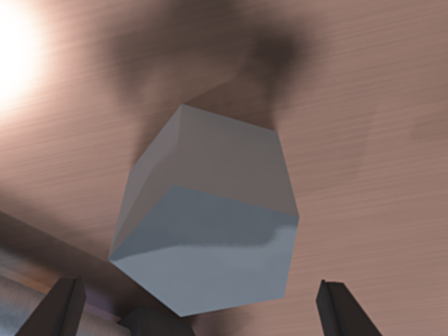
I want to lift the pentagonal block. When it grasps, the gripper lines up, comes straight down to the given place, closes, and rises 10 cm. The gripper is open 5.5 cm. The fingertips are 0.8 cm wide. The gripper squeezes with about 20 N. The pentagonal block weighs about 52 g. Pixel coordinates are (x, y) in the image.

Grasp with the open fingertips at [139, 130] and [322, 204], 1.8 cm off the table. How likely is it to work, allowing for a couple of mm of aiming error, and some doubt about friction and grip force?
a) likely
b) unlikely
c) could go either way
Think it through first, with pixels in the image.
Way in: clear.
The fingers overlap it by 1.9 cm from their tips.
Width at the pads: 3.5 cm
Once gripped, the pads press on it about 20° from head-on.
Weight: about 52 g
Center of mass: [208, 210], 1.7 cm horizontally from the middle of where it's gripped
The pads can hold that.
Answer: a
